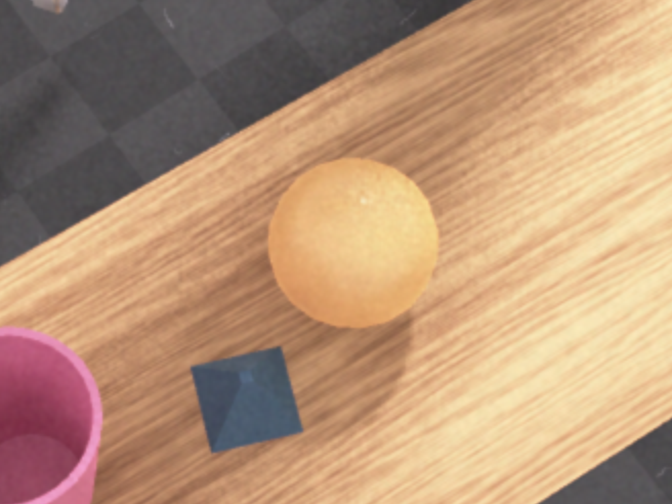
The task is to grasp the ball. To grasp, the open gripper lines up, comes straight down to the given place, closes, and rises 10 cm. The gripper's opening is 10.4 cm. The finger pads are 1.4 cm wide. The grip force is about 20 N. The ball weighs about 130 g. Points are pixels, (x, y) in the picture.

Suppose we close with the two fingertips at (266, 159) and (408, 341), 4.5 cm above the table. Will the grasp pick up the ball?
Yes.
